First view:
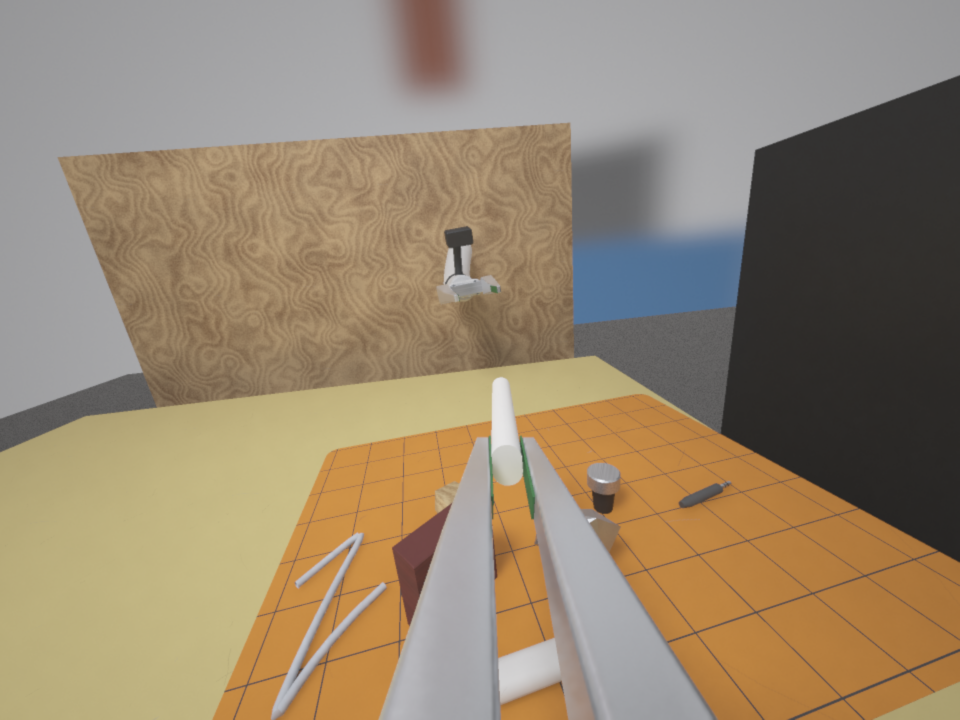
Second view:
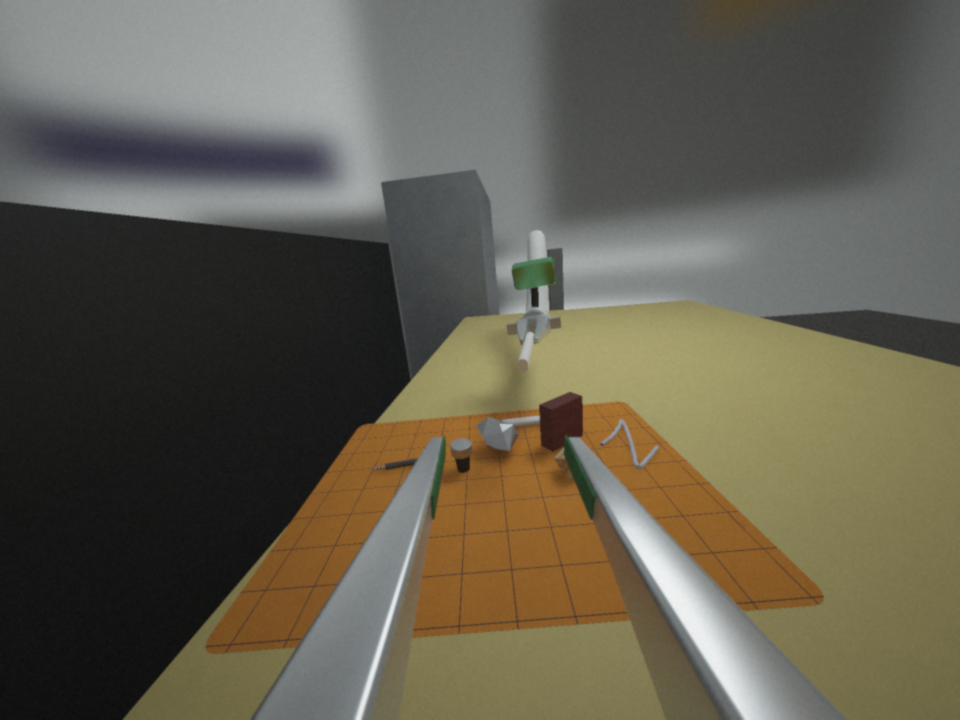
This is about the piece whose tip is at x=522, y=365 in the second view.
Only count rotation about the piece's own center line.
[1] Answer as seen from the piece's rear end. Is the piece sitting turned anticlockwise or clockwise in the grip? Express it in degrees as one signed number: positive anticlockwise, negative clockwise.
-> 5
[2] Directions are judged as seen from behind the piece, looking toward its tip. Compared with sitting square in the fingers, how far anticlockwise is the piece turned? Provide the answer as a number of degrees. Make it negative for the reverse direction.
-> 5
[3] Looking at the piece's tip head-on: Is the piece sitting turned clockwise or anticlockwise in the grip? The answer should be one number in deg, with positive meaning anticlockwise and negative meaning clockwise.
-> -5
